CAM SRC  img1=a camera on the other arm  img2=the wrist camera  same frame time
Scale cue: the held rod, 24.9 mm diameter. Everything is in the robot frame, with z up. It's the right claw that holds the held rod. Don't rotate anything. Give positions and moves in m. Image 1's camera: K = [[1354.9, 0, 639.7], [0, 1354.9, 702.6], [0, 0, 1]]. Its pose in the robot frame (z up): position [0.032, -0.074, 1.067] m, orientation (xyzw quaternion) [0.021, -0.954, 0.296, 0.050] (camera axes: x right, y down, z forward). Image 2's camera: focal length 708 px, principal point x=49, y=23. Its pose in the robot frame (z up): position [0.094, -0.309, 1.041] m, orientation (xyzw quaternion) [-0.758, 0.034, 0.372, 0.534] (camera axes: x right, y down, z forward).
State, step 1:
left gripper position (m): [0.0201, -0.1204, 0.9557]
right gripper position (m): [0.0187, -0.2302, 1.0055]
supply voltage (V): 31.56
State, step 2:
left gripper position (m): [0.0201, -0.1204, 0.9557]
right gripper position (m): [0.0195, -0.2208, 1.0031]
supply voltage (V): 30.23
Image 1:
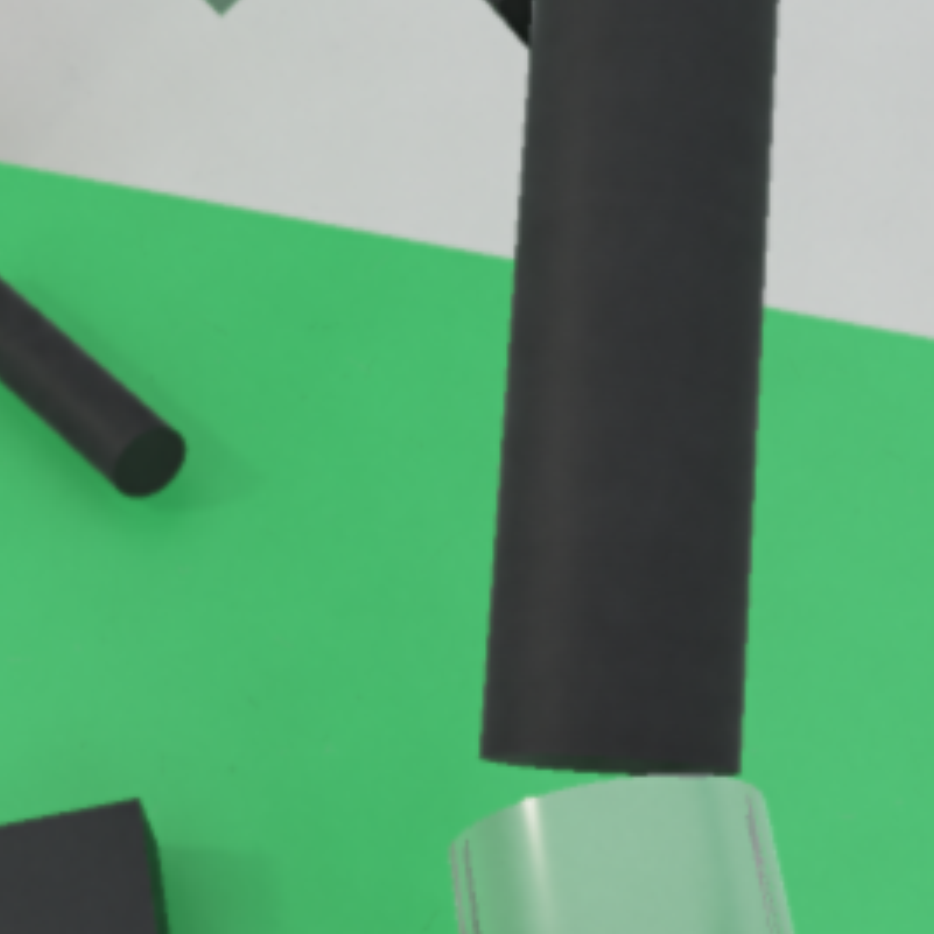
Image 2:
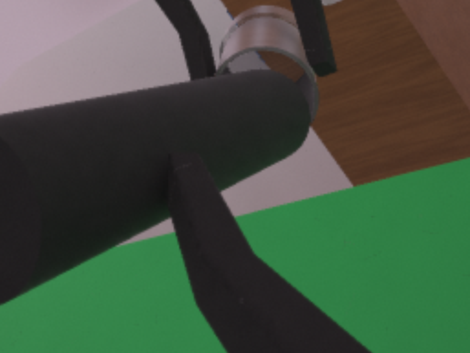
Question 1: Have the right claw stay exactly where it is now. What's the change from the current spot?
[0.0000, 0.0000, 0.0000]
